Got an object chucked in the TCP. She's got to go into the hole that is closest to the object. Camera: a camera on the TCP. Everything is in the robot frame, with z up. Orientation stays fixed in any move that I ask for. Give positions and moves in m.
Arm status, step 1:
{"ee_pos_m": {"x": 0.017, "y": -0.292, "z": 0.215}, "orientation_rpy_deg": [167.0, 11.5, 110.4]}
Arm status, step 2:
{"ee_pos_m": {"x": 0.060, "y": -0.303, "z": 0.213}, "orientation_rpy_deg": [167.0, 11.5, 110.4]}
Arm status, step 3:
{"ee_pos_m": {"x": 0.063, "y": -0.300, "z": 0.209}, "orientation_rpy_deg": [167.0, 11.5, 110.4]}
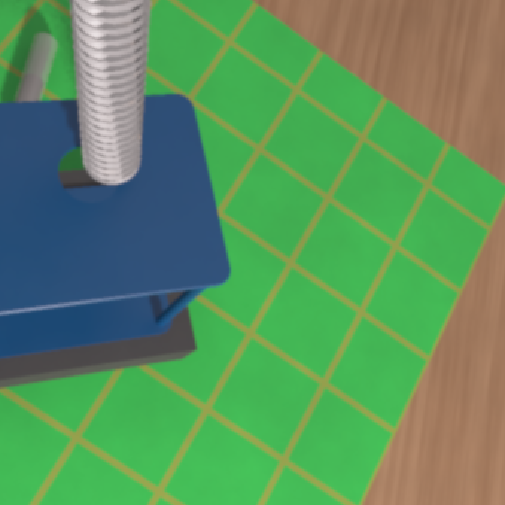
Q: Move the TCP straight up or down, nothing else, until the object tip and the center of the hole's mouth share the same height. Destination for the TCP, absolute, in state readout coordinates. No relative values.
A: {"x": 0.063, "y": -0.300, "z": 0.204}
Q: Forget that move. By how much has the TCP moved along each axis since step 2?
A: {"x": 0.003, "y": 0.003, "z": -0.004}
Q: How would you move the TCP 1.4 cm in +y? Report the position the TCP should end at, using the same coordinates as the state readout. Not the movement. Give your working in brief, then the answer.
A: Now at {"x": 0.063, "y": -0.300, "z": 0.209}
Move by {"x": 0.000, "y": 0.014, "z": 0.000}
x: 0.063 + 0.000 = 0.063
y: -0.300 + 0.014 = -0.286
z: 0.209 + 0.000 = 0.209
Final answer: {"x": 0.063, "y": -0.286, "z": 0.209}
